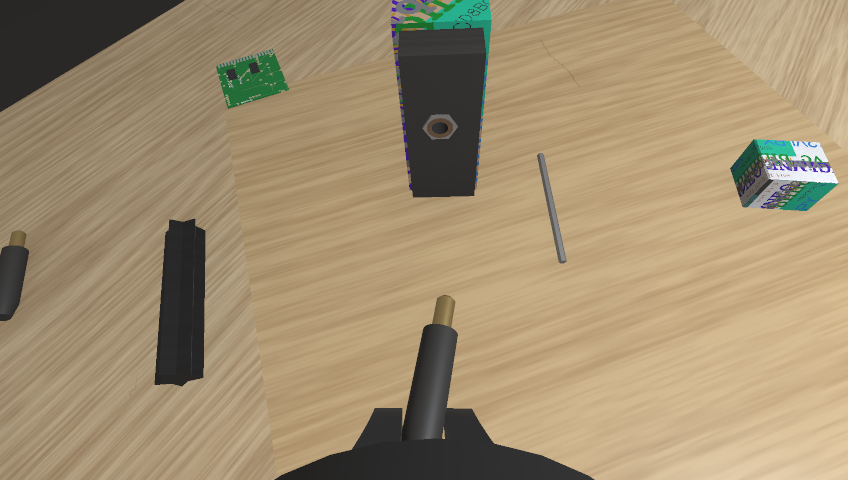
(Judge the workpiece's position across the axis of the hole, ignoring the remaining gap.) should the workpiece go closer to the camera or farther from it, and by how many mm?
farther from the camera, 1.7 mm

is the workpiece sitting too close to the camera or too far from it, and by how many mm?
too close to the camera, 1.7 mm

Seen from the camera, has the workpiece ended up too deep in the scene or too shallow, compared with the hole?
Too shallow

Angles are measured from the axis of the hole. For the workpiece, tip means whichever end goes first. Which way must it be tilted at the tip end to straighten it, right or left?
left

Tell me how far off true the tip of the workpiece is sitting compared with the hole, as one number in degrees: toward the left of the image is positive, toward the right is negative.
-10°

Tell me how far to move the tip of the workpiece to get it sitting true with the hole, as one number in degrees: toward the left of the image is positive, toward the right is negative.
10°

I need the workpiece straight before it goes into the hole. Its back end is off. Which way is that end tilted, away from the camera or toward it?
Toward the camera.

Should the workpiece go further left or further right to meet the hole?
left

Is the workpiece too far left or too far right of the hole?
right
